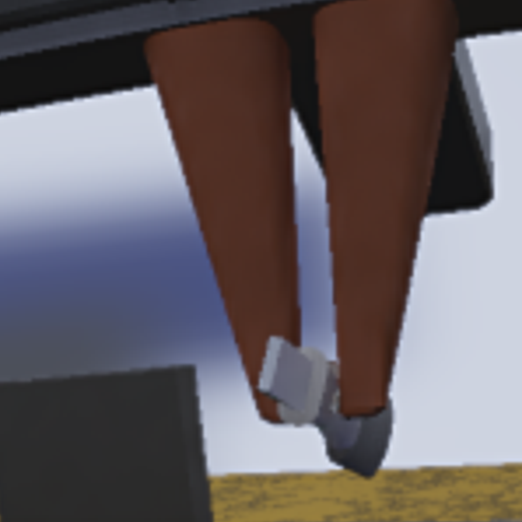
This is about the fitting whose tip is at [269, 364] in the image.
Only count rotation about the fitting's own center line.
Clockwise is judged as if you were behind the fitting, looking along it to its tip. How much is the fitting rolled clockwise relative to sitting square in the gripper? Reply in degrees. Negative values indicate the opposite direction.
-17

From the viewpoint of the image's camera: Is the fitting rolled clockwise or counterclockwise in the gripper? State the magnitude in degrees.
Clockwise, 17°

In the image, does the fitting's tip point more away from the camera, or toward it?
Toward
